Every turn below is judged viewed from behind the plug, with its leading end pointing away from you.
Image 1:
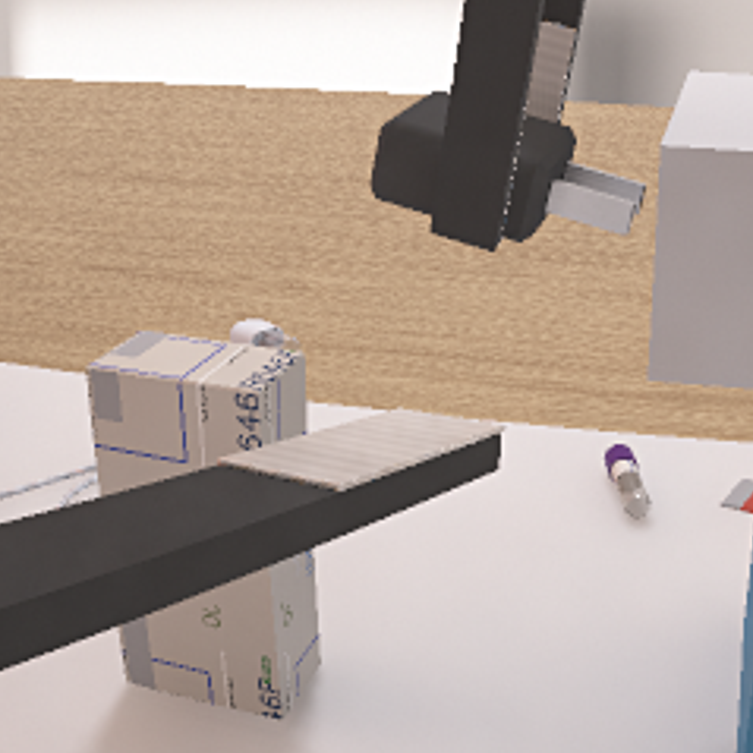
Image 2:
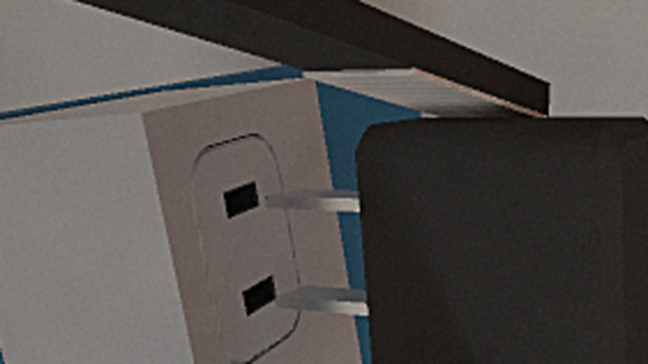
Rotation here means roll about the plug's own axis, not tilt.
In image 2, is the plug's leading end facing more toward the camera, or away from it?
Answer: away
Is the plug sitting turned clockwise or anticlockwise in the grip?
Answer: anticlockwise
